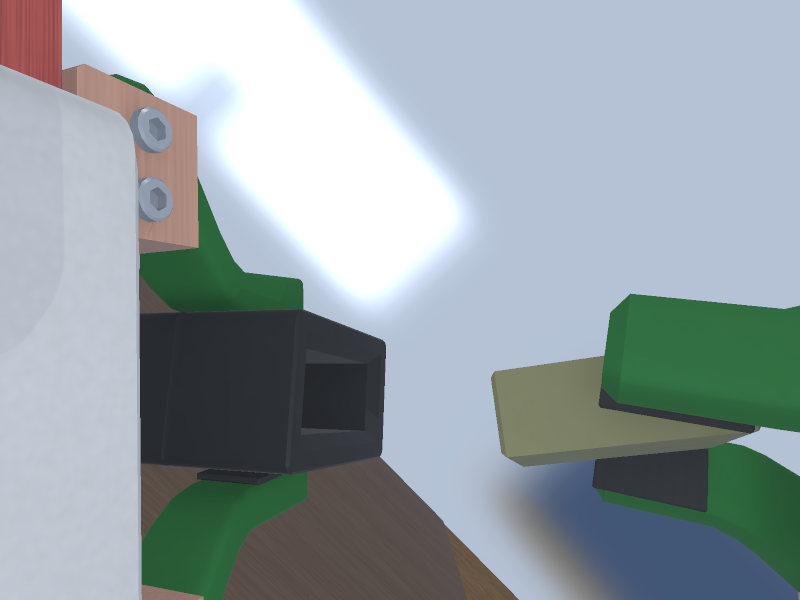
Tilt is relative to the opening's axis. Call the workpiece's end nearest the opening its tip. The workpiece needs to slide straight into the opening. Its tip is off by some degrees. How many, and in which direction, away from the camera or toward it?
2.3 degrees, toward the camera.
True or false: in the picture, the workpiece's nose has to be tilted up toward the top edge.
True
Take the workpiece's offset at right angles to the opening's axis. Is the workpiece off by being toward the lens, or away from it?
Away from the lens, 2.3 mm.
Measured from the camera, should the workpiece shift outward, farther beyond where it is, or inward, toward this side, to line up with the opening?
Inward
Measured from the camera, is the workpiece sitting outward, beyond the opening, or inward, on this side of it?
Outward
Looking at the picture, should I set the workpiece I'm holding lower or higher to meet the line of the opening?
higher
